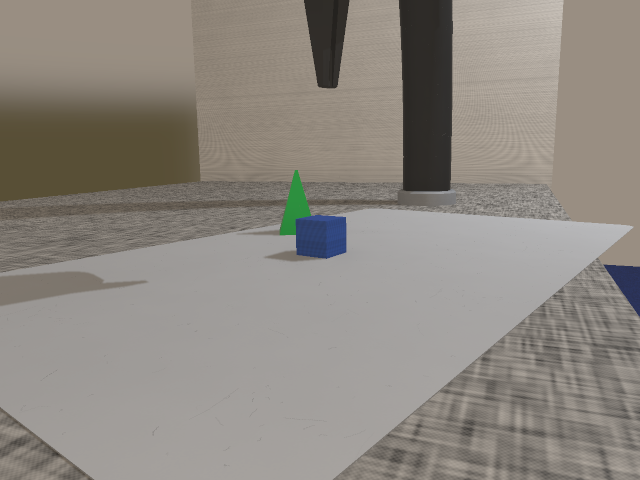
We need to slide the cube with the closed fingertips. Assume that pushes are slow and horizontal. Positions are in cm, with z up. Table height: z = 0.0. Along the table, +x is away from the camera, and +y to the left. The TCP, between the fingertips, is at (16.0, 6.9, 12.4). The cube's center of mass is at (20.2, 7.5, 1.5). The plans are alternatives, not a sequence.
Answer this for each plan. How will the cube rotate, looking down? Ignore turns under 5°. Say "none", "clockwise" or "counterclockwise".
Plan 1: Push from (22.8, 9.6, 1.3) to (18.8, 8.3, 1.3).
counterclockwise
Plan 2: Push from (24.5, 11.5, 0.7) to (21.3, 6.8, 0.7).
clockwise
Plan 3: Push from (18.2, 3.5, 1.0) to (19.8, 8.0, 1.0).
clockwise
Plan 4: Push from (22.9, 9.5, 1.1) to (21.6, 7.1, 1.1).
clockwise
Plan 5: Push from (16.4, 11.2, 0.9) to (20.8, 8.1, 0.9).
clockwise
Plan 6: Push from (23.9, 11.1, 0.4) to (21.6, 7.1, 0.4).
clockwise
